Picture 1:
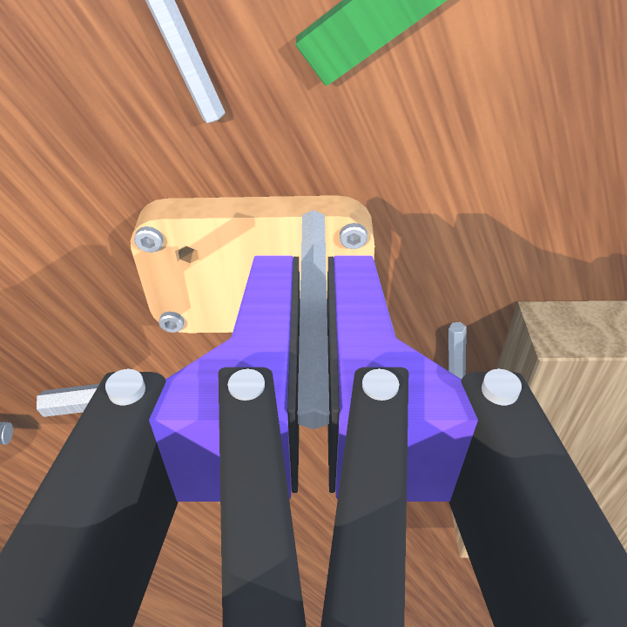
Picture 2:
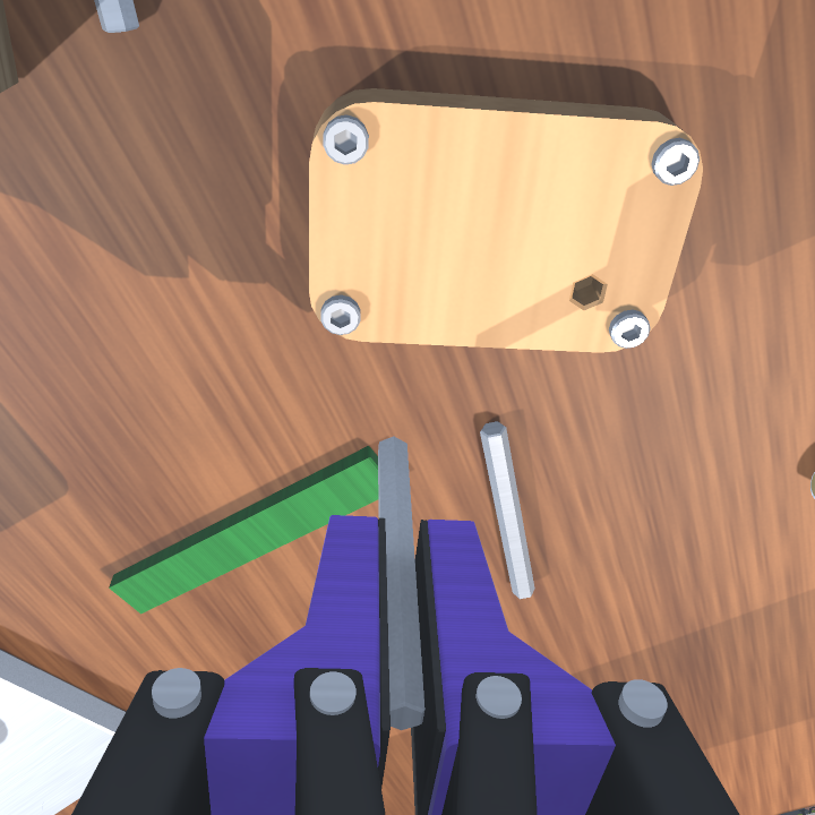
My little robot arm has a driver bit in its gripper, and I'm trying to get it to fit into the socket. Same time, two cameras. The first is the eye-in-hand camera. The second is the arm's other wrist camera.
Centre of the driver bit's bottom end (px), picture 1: [313, 219]
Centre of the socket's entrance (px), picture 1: [188, 256]
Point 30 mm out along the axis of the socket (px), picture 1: [167, 343]
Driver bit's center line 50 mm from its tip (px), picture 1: [313, 419]
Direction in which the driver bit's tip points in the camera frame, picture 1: [0.00, -0.71, 0.71]
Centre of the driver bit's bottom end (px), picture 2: [392, 447]
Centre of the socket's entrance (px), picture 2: [588, 292]
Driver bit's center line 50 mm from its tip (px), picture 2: [403, 717]
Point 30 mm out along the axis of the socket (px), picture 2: [639, 388]
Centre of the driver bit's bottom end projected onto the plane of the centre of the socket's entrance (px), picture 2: [390, 394]
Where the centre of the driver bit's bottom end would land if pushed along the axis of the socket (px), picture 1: [313, 177]
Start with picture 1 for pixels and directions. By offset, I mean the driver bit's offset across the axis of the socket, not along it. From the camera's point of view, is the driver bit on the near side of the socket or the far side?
The near side.
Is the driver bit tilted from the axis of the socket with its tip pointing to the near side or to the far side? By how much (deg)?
0°
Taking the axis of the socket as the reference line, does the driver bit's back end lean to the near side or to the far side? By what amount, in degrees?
0°
